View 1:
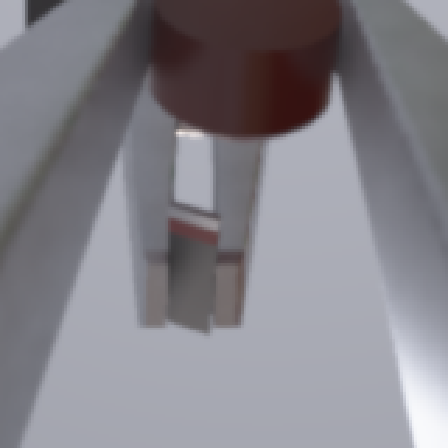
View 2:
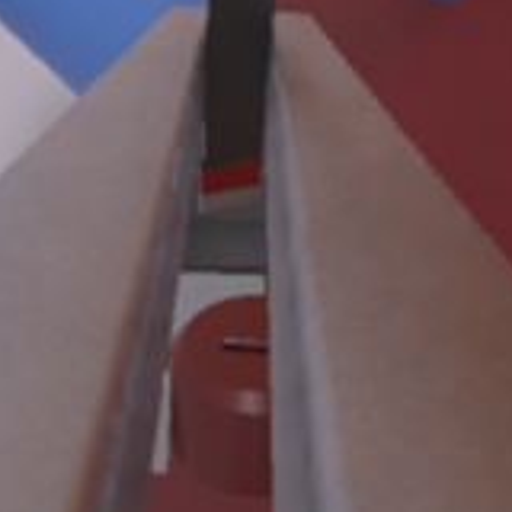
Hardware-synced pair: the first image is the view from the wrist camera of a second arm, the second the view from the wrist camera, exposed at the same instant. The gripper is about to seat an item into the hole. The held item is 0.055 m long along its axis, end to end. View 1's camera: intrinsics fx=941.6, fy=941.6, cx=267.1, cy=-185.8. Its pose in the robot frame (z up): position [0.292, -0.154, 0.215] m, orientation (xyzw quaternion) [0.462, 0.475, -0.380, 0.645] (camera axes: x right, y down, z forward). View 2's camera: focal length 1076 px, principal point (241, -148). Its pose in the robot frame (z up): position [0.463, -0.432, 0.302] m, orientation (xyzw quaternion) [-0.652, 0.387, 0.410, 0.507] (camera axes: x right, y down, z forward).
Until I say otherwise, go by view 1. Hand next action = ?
Tilt the item's tail end 26.6° toward the viewer, pivoting on its tip. Roll it 22.1° clockwise, as seen from its tail end. Move the item 5 mm to the right and 1 mm toward the viewer. Then slide it straight in.
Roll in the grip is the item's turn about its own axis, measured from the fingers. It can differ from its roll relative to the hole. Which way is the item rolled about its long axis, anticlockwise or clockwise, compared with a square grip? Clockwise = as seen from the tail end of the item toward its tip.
anticlockwise
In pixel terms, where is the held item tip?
(194, 210)
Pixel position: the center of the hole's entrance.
(234, 85)
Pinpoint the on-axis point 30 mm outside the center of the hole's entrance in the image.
(219, 242)
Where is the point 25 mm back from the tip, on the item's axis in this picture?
(192, 269)
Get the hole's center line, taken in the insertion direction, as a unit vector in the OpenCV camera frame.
[0.09, -0.95, -0.29]
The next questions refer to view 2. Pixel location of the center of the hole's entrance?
(255, 347)
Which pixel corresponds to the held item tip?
(229, 203)
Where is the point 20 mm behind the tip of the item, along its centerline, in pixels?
(234, 117)
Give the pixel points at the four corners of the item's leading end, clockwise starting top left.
(199, 206), (256, 195), (258, 201), (200, 212)
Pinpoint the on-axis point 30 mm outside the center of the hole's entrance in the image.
(259, 169)
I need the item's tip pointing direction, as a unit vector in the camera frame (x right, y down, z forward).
[-0.04, 0.79, 0.61]
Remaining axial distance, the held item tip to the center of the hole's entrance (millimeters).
25 mm
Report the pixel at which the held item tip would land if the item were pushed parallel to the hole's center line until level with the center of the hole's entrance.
(226, 353)
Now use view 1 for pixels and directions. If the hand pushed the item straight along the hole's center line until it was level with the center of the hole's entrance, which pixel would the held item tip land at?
(206, 78)
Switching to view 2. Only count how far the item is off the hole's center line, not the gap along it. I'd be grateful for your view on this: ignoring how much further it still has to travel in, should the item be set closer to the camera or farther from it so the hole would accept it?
farther
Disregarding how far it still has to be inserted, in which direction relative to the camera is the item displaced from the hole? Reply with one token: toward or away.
toward
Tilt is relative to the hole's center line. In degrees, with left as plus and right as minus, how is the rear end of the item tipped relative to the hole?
-1.9°
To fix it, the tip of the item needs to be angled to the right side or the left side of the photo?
It needs to be angled to the right side.
